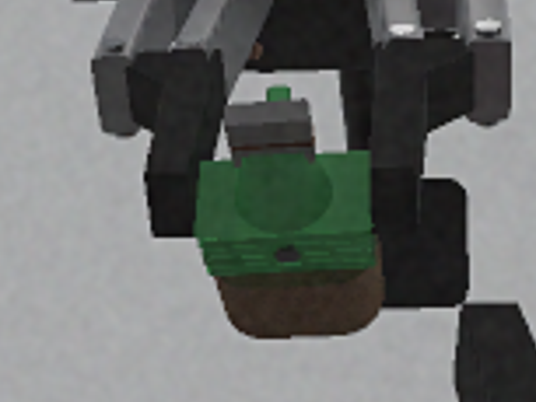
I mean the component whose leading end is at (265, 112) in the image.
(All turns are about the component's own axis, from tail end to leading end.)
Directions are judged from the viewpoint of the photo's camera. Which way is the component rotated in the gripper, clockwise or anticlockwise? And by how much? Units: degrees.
anticlockwise, 2°

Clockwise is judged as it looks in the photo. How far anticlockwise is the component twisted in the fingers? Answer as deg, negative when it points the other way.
2
